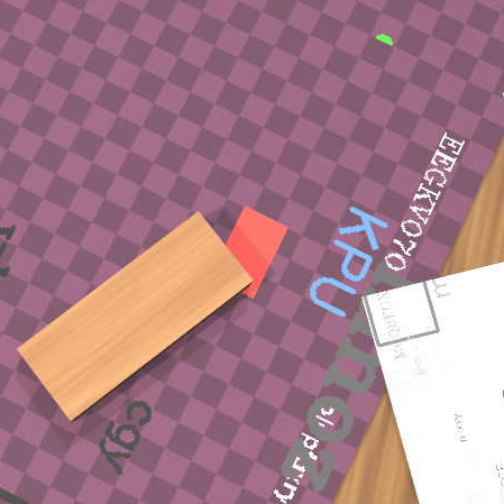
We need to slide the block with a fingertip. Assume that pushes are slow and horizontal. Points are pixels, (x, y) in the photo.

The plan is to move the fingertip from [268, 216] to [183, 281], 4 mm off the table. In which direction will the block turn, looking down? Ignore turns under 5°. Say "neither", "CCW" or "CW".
neither
